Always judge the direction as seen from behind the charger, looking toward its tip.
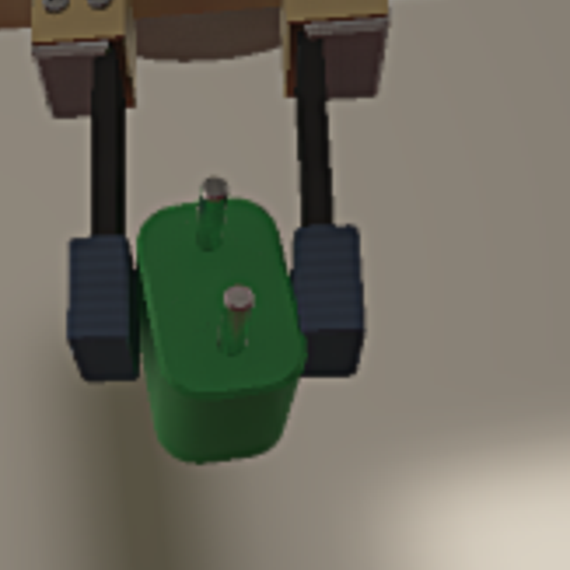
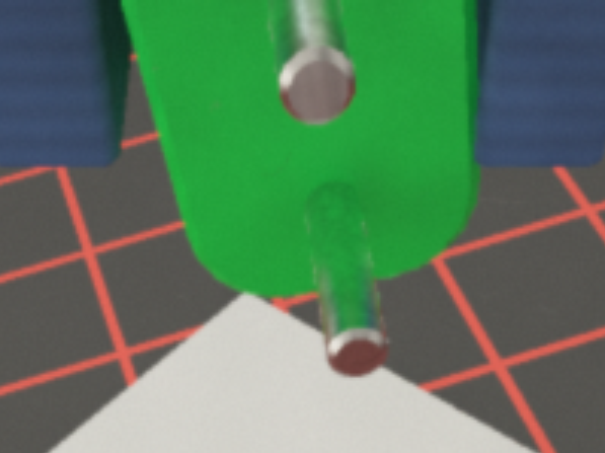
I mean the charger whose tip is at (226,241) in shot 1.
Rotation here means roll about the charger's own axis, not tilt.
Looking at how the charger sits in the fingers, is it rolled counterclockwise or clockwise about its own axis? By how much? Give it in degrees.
clockwise, 9.5°

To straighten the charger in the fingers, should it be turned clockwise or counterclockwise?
counterclockwise
